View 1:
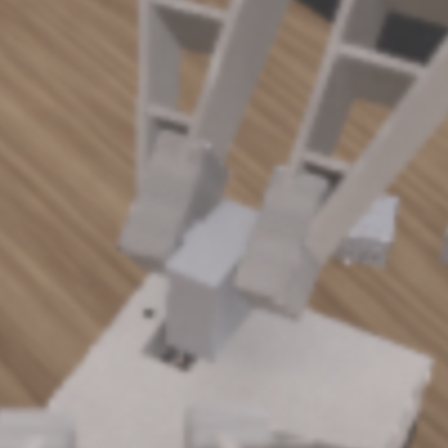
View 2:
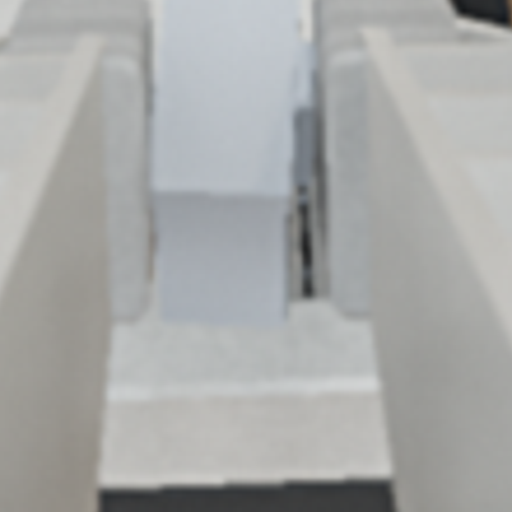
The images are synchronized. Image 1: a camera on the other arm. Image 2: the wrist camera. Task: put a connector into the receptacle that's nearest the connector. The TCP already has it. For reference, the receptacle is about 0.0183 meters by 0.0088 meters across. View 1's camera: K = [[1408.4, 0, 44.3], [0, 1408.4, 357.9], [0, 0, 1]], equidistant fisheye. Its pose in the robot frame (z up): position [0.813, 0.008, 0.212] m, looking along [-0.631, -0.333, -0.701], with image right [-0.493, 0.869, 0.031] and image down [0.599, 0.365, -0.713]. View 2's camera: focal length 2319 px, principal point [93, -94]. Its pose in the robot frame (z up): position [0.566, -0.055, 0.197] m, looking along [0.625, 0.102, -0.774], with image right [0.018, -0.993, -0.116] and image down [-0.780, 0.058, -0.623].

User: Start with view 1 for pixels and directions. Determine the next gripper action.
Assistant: Swing the connector's back end 4 degrees right, pivoting on its bottom. Roll it 5 degrees counterclockwise, as seen from its back end. Move the connector 4 mm left and 2 mm towards the camera. Then guide it straight in.
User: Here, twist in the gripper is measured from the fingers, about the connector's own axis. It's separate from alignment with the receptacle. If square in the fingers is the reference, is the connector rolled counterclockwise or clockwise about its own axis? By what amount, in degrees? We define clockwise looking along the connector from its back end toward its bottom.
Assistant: Clockwise, 5 degrees
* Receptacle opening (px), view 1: [187, 329]
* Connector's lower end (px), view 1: [215, 321]
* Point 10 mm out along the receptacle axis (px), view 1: [194, 283]
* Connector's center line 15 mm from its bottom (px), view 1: [219, 252]
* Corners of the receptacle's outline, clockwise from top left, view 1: [187, 288], [234, 306], [188, 373], [139, 353]
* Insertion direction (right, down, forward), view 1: [-0.03, 0.71, 0.70]
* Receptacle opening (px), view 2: [280, 188]
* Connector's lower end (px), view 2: [231, 216]
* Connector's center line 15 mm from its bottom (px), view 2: [227, 88]
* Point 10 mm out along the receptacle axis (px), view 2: [273, 110]
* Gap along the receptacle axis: 1 mm
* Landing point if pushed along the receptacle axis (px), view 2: [232, 225]
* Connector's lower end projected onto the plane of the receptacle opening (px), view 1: [214, 326]
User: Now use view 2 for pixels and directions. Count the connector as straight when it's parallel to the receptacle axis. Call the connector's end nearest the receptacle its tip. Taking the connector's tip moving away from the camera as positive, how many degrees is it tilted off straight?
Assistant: -2°
